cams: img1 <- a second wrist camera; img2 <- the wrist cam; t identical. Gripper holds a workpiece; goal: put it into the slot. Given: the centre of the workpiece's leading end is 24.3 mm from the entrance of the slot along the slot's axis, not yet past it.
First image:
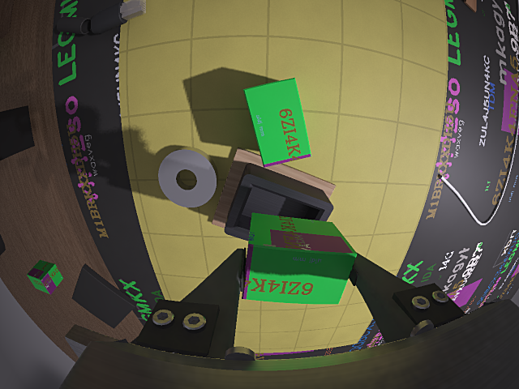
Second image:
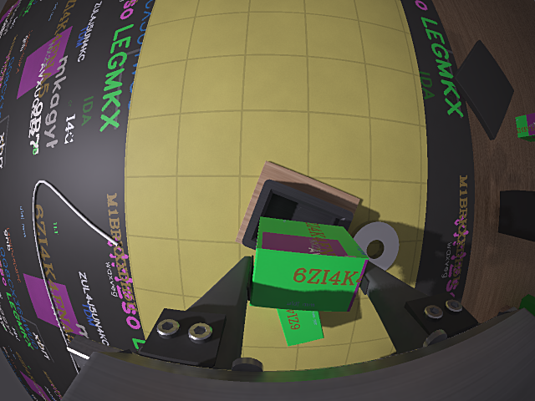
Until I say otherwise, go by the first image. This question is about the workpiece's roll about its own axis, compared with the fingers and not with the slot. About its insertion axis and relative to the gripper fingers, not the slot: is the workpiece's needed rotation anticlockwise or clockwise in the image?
anticlockwise

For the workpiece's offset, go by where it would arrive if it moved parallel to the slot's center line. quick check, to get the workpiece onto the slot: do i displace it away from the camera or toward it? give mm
away from the camera, 2.3 mm

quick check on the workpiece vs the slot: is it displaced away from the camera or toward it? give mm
toward the camera, 2.3 mm

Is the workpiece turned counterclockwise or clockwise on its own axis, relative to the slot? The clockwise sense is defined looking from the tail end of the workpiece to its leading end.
Counterclockwise

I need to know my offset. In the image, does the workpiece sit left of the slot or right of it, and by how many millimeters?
Right of it, 3.4 mm

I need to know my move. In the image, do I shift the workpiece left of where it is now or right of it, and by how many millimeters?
Left of it, 3.4 mm

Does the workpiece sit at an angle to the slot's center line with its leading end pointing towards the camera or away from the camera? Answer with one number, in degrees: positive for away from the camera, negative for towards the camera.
10

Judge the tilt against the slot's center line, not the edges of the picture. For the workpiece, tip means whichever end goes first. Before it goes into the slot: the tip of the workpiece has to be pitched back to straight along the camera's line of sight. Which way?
Toward the lens
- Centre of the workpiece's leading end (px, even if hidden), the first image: [288, 240]
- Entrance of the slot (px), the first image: [278, 220]
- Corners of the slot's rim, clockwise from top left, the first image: [252, 187], [320, 211], [300, 247], [236, 227]
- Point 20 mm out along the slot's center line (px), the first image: [281, 240]
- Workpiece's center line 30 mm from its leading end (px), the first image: [297, 275]
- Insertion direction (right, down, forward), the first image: [-0.02, -0.41, 0.91]
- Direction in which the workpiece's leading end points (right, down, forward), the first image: [-0.01, -0.25, 0.97]
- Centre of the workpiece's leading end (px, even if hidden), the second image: [298, 245]
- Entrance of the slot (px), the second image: [298, 229]
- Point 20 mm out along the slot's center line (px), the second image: [303, 237]
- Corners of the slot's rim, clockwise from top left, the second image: [273, 193], [340, 219], [322, 262], [255, 238]
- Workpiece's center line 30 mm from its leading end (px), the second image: [307, 281]
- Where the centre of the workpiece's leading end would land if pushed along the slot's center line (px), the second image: [293, 234]
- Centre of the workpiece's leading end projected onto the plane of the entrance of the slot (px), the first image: [283, 215]
